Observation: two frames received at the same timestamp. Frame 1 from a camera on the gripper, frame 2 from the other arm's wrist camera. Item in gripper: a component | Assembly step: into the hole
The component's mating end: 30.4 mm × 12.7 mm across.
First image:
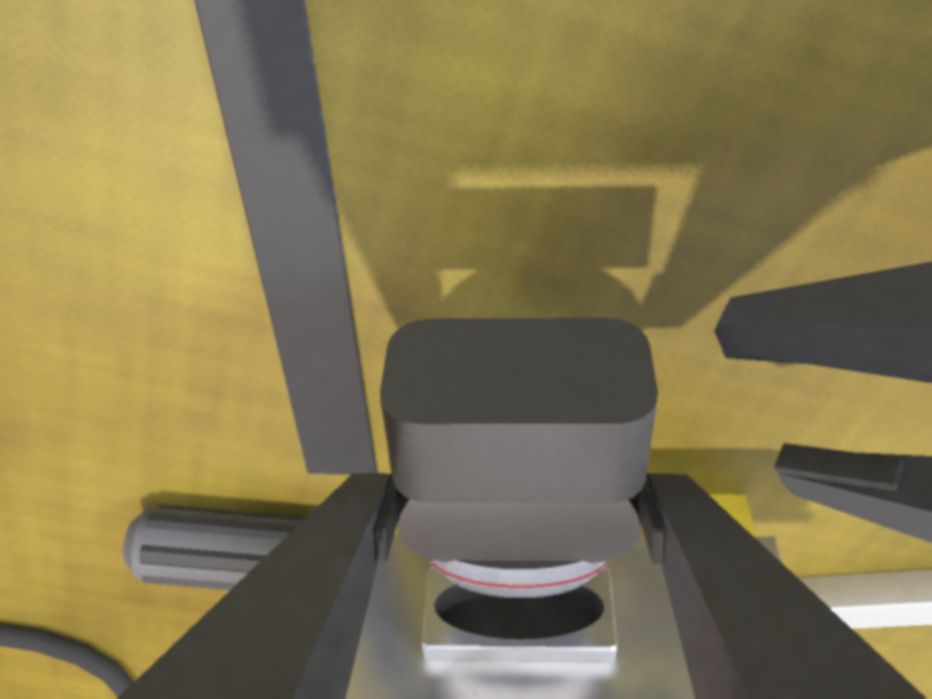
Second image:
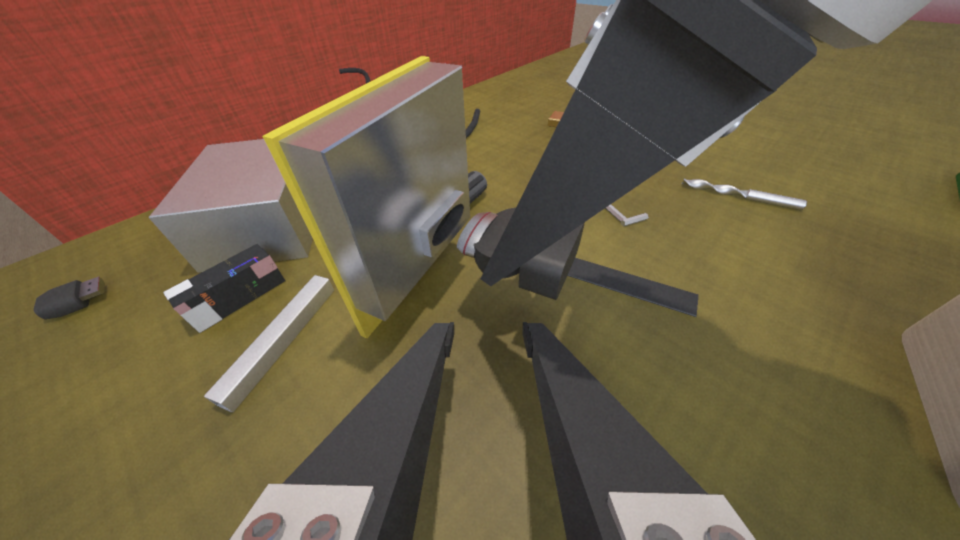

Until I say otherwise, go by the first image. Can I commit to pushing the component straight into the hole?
Yes. It's lined up and straight, so guide it straight in.
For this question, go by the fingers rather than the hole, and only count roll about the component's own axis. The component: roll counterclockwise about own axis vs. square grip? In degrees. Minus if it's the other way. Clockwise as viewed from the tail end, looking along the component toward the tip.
0
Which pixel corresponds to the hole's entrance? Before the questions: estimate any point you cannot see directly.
[518, 605]
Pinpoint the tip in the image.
[518, 569]
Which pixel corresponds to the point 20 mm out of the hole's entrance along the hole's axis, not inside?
[518, 541]
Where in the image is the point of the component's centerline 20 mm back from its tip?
[518, 498]
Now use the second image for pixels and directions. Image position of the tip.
[469, 230]
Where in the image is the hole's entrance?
[448, 224]
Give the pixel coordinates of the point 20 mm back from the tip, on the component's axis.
[508, 241]
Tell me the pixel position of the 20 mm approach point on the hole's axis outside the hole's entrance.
[485, 235]
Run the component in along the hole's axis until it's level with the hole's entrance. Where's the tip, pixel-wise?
[448, 224]
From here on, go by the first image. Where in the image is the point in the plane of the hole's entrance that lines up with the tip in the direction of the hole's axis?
[518, 605]
